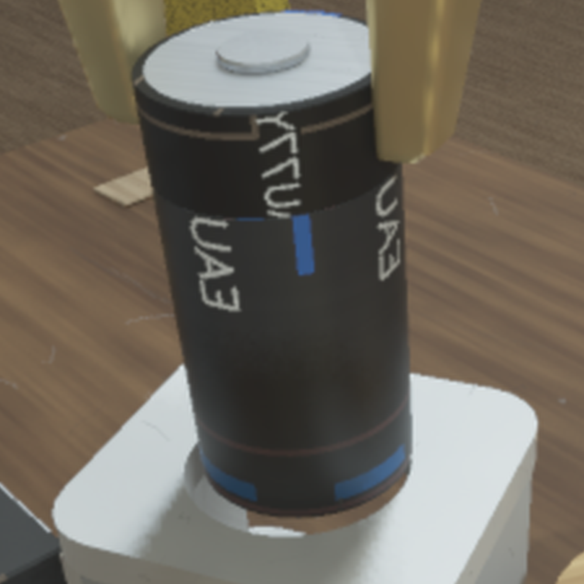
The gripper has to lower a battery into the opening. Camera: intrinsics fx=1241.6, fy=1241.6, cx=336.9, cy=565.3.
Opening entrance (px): (297, 463)
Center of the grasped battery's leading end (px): (307, 451)
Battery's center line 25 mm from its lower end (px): (292, 311)
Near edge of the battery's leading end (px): (314, 519)
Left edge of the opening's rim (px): (183, 473)
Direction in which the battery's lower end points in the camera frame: [0.07, 0.73, 0.68]
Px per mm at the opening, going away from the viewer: 3.8
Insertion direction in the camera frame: [0.06, 0.76, 0.65]
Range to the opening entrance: 19.4 cm

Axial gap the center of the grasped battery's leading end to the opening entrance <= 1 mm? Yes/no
Yes
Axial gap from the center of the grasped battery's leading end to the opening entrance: 0.07 cm
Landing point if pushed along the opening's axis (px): (307, 454)
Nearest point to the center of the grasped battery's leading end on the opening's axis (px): (297, 459)
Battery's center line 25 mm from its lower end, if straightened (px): (294, 308)

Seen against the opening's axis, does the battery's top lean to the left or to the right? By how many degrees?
1° left

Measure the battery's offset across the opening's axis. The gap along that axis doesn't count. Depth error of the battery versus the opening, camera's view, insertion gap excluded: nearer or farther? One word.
farther

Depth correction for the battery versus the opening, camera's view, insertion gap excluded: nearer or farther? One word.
nearer

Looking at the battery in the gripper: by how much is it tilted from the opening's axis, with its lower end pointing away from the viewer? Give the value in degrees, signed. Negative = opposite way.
2

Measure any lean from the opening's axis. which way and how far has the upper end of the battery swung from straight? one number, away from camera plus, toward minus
-2°
